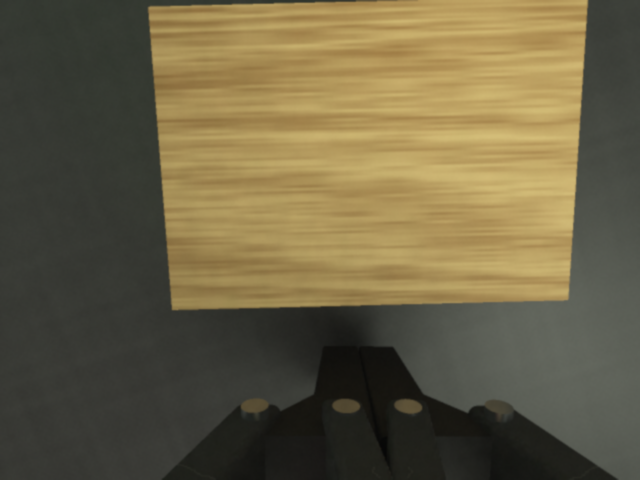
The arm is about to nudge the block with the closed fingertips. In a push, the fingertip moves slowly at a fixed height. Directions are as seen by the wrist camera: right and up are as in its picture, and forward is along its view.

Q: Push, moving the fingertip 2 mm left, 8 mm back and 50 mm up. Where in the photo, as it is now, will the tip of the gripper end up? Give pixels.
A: (352, 165)

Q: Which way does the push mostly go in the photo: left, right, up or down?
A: up

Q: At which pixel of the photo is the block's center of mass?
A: (357, 162)

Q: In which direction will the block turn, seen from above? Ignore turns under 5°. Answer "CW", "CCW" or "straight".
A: straight
